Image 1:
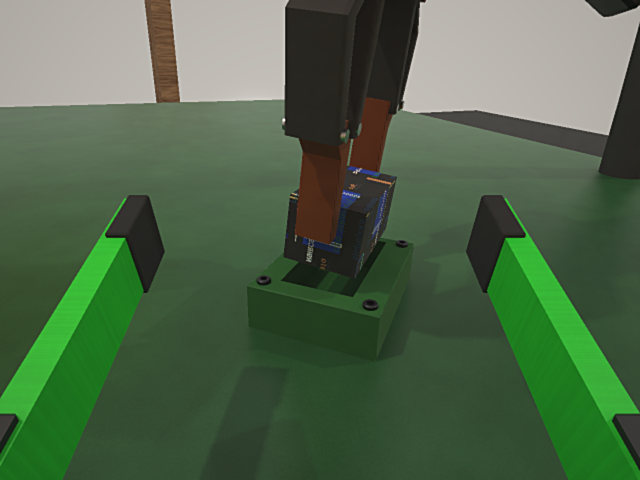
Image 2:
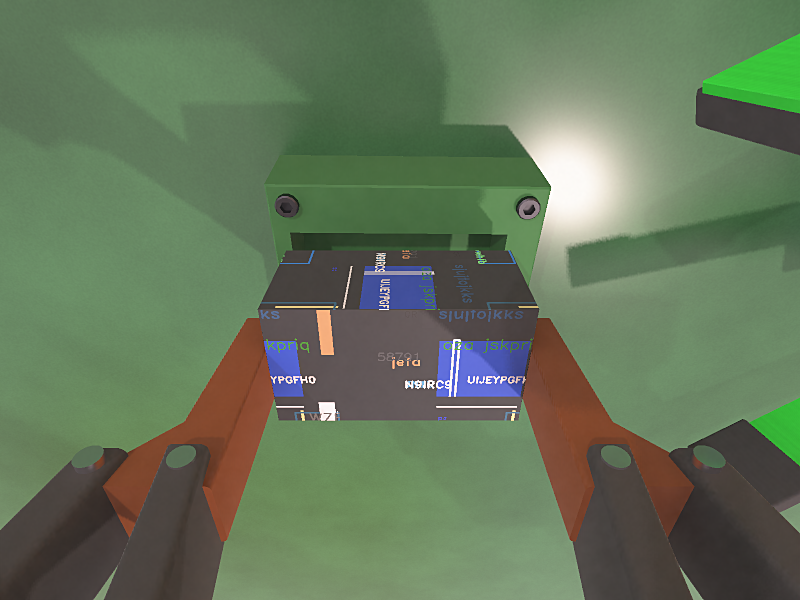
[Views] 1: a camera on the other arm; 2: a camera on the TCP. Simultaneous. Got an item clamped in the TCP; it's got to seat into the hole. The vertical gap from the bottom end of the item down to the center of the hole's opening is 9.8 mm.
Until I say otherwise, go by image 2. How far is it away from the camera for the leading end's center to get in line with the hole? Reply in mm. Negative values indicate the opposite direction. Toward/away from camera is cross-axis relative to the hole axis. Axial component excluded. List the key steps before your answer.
Image 2: leading end at [398, 302], hole at [398, 283]
Image 1: leading end at [339, 241], hole at [338, 259]
Let g be the gap along the axis, d the offset away from image 2's camera, and s the offset to the right in image 2
s ≈ -0.1 mm
In image 2 it looks 5.6 mm out along the axis: 0.58 g + 0.82 d = 5.6
In image 1 it looks 8.7 mm out along the axis: 0.89 g + 0.12 d - 0.44 s = 8.7
Solving: g = 9.7 mm, d = -0.1 mm
=> 0.1
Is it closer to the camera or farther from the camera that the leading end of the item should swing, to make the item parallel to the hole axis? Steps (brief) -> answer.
Leading end at [398, 302]
20 mm back along its center line: [398, 344]
If it were straight, that would be at [399, 351]
The difference has a component of 6.1 px closer to the camera
At about 2.92 px/mm, that's 6.1 / 2.92 = 2.1 mm
Its tail end leans asin(2.1 / 20) = 6° that way, so its leading end points farther from the camera
=> closer
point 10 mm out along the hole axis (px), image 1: [339, 241]
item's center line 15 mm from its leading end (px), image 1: [344, 213]
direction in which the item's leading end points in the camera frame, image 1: [-0.13, 0.90, 0.42]
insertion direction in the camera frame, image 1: [-0.02, 0.92, 0.40]
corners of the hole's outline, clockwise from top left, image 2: [289, 232], [507, 234], [490, 326], [303, 325]
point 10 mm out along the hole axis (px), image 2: [398, 303]
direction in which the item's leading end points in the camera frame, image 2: [0.00, -0.52, 0.85]
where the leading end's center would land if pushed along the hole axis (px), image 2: [398, 282]
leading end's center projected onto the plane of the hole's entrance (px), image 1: [338, 259]
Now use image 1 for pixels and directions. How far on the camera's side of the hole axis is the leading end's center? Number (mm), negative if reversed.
0.0
